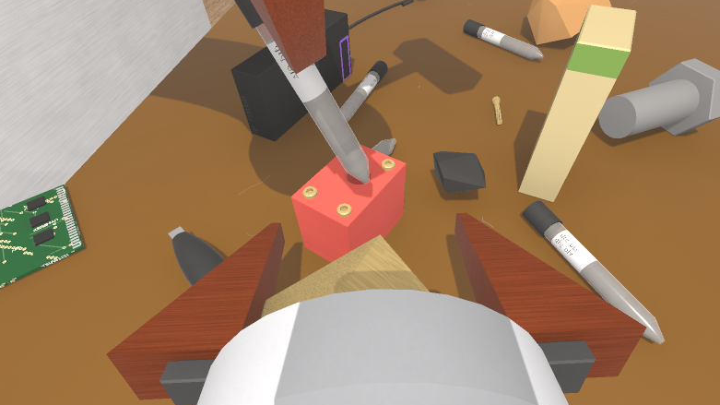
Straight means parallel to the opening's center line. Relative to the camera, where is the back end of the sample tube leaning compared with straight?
Away from the camera
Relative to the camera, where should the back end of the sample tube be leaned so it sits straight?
Toward the camera
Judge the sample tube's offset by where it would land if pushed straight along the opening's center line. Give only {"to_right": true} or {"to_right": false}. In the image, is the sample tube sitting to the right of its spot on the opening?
{"to_right": true}
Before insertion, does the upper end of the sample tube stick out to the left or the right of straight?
left
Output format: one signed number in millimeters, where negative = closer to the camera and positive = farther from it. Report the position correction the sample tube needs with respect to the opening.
19.7
